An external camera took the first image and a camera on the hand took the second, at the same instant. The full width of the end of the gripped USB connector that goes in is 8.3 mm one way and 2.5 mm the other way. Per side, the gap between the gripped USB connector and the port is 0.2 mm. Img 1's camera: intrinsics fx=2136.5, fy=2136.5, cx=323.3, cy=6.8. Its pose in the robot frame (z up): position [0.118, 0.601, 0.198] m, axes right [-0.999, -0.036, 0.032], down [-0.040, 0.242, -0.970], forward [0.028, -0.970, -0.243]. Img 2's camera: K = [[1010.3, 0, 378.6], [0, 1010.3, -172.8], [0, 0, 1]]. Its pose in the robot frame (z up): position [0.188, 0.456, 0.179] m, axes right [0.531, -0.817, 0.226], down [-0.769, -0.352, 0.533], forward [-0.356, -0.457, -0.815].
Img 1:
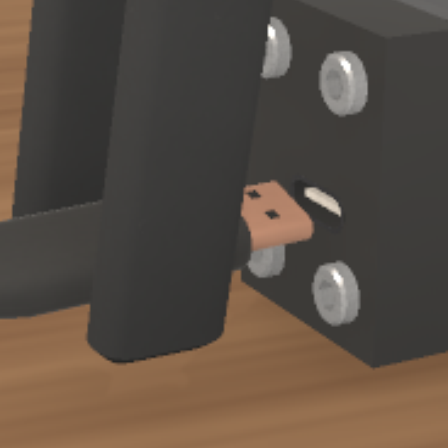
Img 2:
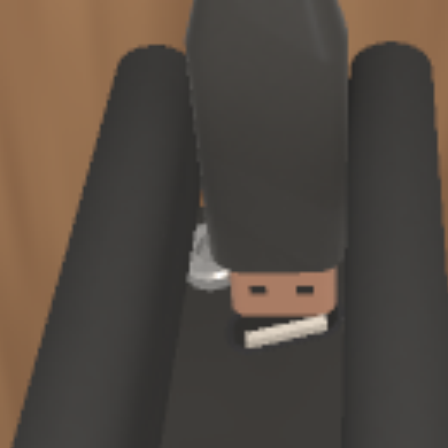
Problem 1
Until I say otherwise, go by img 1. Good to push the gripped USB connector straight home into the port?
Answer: No. Swing the gripped USB connector's rear end 2.6 deg towards the camera, pivoting on its tip. Twist it 12.5 deg counterclockwise, as seen from its rear end. Then push it straight in.
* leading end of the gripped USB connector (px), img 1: [293, 209]
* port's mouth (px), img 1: [316, 203]
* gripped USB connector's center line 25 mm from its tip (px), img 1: [44, 262]
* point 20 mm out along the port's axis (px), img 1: [125, 237]
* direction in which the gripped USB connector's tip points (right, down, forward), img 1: [0.87, -0.14, 0.48]
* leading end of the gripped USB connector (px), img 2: [284, 302]
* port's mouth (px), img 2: [285, 322]
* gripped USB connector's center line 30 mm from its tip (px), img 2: [265, 14]
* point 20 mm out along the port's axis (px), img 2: [267, 162]
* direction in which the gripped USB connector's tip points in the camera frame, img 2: [-0.01, 0.86, 0.50]
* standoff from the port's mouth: 3 mm
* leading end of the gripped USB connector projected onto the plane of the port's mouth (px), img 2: [286, 320]
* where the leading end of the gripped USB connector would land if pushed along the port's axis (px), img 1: [316, 205]

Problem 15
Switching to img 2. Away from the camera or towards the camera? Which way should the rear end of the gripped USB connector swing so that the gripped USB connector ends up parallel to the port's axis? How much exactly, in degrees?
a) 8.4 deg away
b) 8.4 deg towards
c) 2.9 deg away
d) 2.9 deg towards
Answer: d

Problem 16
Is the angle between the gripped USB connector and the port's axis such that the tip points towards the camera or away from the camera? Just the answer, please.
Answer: towards
